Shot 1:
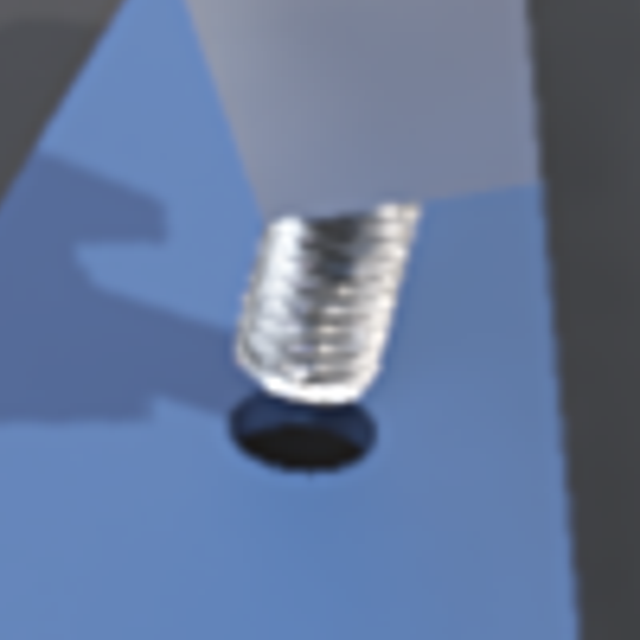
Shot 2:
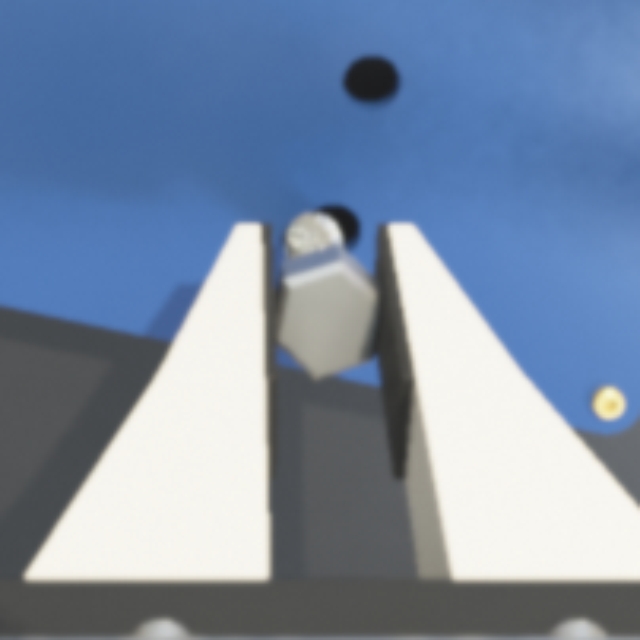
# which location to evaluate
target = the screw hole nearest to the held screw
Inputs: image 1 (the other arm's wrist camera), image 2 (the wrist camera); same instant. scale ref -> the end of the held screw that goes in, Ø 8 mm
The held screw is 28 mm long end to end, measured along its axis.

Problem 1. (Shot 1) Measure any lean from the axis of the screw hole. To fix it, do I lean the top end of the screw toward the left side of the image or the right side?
Left side
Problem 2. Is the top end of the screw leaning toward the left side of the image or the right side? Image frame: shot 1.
Right side
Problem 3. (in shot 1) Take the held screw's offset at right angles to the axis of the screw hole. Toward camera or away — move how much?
3 mm toward the camera.
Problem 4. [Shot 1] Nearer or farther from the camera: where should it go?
nearer
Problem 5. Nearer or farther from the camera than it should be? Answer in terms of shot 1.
farther
